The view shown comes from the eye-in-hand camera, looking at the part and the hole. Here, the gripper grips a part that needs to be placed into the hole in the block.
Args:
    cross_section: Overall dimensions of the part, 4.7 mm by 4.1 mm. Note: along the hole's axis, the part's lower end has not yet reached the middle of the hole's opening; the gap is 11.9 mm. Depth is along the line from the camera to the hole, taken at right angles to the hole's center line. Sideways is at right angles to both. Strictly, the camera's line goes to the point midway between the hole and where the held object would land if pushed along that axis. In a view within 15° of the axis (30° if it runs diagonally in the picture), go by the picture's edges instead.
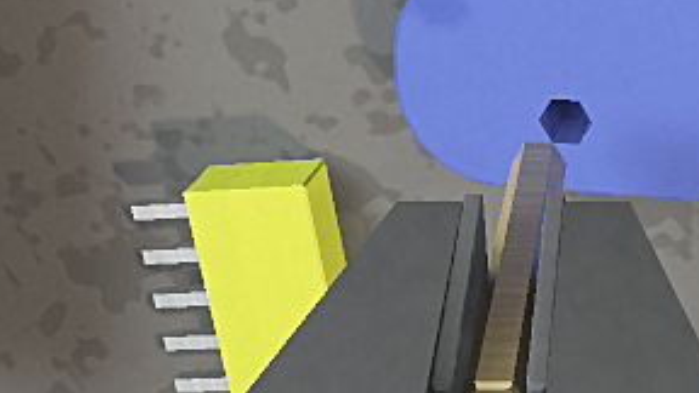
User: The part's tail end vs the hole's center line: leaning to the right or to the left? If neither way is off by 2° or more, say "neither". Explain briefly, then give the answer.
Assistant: Leading end at (539, 162)
30 mm back along its center line: (504, 355)
If it were straight, that would be at (444, 355)
The difference has a component of 53.9 px to the right
At about 14.84 px/mm, that's 53.9 / 14.84 = 3.6 mm
Its tail end leans asin(3.6 / 30) = 7° that way, so its leading end points to the left
Answer: Right
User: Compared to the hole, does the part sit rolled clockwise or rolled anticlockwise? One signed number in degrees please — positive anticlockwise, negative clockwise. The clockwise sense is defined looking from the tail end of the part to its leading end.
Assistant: 0
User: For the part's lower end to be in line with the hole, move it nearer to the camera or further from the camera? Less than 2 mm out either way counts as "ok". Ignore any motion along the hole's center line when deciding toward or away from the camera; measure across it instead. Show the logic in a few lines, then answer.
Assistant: Leading end at (539, 162), hole at (565, 121)
Gap along the axis ≈ 11.9 mm
Pushed straight in, it lands at (566, 107)
Its miss has a component of 13.4 px nearer to the camera
Scale that way ≈ 9.62 px/mm
Offset = 13.4 / 9.62 = 1.4 mm
Answer: ok
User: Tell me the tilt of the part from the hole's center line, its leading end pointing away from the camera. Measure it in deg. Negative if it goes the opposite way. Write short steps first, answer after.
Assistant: Leading end at (539, 162)
30 mm back along its center line: (504, 355)
If it were straight, that would be at (444, 355)
The difference has a component of 23.3 px nearer to the camera
At about 12.61 px/mm, that's 23.3 / 12.61 = 1.8 mm
Its tail end leans asin(1.8 / 30) = 3° that way, so its leading end points further from the camera
Answer: 3
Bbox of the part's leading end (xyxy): [513, 140, 565, 183]
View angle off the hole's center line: 27°
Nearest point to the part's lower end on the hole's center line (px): (538, 177)
